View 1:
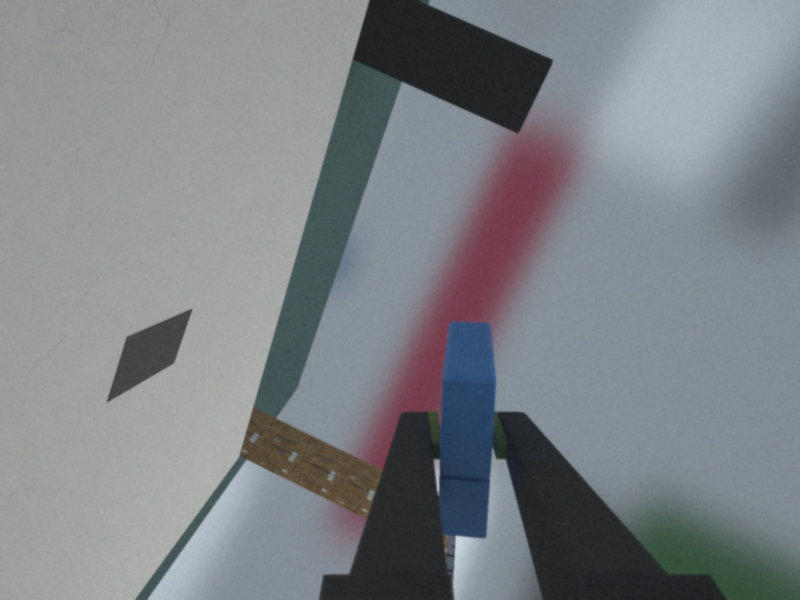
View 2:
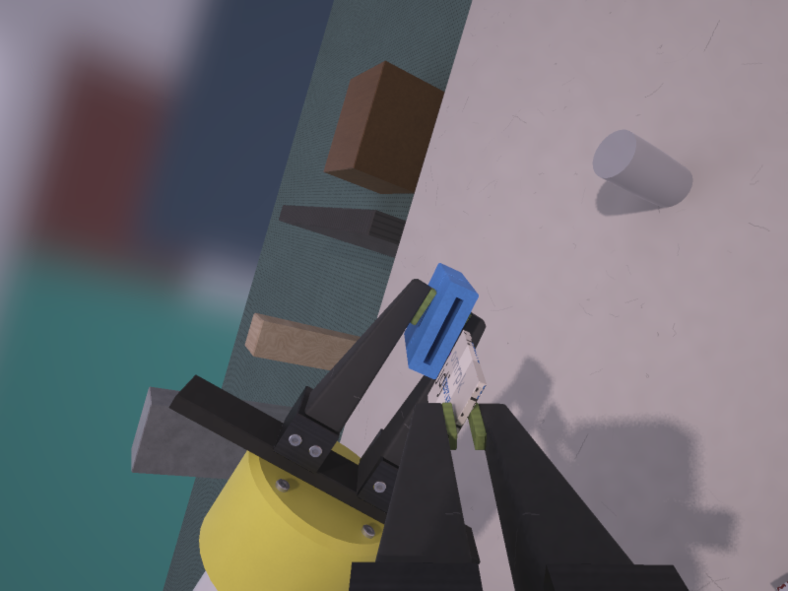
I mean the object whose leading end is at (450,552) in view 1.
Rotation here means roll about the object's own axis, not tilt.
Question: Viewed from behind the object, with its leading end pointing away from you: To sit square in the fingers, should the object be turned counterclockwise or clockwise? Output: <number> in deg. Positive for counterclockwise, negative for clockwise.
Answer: +25
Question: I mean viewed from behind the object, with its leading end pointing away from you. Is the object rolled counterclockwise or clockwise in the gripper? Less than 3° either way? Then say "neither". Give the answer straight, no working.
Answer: Clockwise
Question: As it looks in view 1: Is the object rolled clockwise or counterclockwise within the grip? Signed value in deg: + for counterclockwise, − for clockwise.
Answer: +25
